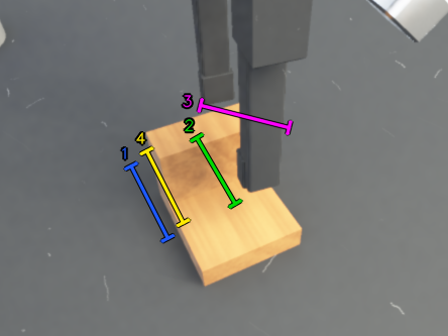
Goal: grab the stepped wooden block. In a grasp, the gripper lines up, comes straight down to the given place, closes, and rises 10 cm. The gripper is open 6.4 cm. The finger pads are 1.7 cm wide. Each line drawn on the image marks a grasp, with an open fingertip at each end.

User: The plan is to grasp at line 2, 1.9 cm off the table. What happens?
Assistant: It's held firmly, and lifts cleanly.
